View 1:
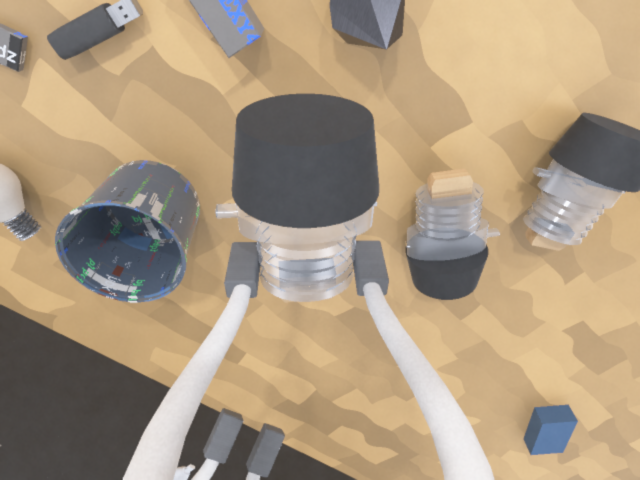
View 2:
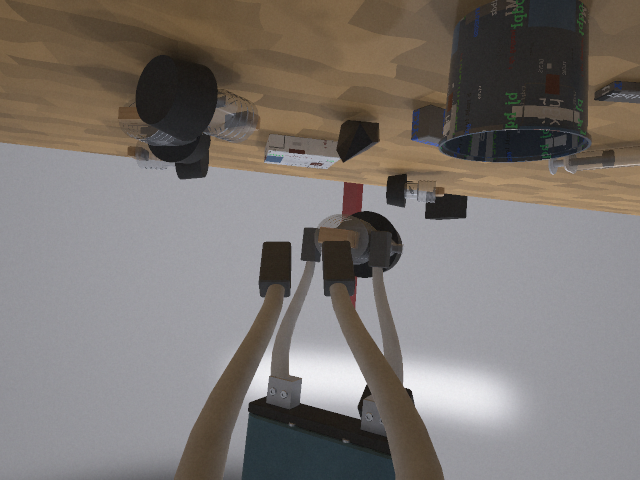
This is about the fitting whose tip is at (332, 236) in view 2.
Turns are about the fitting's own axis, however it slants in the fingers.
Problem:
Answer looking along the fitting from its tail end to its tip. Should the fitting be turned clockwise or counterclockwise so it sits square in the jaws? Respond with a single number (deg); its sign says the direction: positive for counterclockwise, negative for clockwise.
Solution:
-4
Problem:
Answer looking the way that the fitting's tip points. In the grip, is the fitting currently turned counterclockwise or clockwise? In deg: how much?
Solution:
counterclockwise, 4°
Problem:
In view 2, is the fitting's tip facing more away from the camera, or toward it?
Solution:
toward
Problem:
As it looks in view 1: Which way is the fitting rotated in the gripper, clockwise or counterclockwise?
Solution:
counterclockwise
